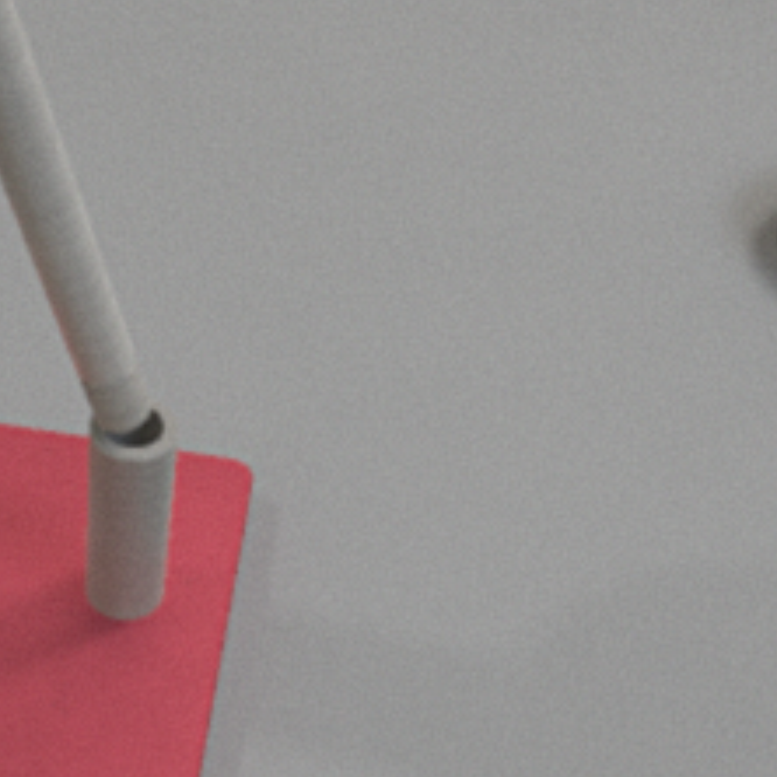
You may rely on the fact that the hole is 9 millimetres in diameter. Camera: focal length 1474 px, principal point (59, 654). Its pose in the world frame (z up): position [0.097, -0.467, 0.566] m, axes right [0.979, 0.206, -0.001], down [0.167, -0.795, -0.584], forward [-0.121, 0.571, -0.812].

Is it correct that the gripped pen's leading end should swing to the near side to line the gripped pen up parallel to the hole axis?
Yes

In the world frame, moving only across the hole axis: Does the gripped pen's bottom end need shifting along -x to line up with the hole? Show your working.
Move right ≈ 1.5 mm, along [0.99, 0.14, 0.00]
Move to the far side ≈ 0.0 mm, along [-0.14, 0.99, 0.00]
x: 1.5 × 0.99 + 0.0 × -0.14 = 1.5 mm
Answer: No

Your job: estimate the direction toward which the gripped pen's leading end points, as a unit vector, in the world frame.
[0.24, 0.14, -0.96]

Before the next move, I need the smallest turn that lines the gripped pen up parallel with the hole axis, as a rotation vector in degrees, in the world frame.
[-8, 14, 0]

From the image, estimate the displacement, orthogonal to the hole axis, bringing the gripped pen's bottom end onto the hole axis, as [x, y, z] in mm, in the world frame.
[1.5, 0.2, 0.0]

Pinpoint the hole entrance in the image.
(133, 425)

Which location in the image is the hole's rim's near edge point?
(132, 448)

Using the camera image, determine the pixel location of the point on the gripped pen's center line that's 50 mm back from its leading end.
(24, 146)

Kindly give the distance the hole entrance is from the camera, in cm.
21.8 cm

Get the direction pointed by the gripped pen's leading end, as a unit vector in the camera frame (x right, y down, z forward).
[0.27, 0.49, 0.83]

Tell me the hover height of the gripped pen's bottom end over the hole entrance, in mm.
2.4 mm

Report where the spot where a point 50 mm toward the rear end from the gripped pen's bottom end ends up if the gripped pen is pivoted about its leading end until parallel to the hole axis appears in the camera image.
(138, 108)

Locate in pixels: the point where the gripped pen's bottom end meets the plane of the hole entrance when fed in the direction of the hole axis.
(123, 425)
